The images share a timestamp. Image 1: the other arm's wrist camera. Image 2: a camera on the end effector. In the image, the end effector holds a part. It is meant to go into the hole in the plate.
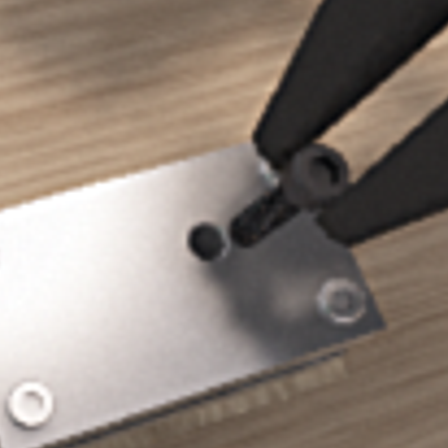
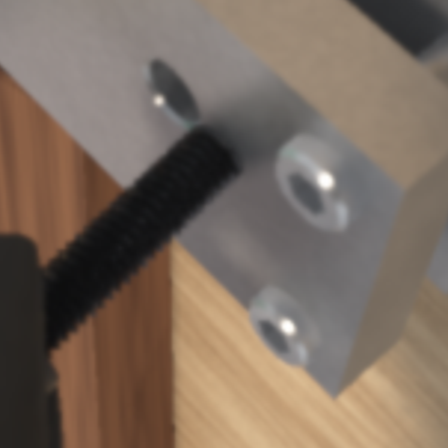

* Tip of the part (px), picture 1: (243, 232)
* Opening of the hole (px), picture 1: (207, 241)
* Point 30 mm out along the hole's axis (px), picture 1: (286, 144)
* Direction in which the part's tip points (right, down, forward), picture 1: [-0.22, 0.22, 0.95]
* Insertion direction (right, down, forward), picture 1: [-0.12, 0.27, 0.95]
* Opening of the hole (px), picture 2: (171, 93)
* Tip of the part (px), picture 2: (218, 149)
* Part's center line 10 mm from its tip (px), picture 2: (117, 245)
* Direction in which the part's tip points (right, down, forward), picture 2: [0.67, -0.62, 0.41]
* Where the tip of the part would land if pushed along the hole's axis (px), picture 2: (222, 145)
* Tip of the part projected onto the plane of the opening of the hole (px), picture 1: (242, 233)

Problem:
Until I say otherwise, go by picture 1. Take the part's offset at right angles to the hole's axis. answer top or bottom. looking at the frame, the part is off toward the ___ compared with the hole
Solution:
top

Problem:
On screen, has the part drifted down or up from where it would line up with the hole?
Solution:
Up

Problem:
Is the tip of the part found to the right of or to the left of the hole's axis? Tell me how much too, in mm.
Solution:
5.2 mm right

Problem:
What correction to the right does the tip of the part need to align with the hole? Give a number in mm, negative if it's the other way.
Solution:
-5.2

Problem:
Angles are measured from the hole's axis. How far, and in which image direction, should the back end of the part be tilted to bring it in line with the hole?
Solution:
6° to the left

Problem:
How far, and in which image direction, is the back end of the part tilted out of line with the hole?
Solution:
6° to the right

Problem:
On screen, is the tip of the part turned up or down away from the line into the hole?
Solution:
up

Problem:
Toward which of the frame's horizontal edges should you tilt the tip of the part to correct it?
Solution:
Toward the bottom edge

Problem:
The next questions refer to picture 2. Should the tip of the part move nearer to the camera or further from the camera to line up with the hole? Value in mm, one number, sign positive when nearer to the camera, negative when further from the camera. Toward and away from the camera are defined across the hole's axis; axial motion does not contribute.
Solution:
-1.8
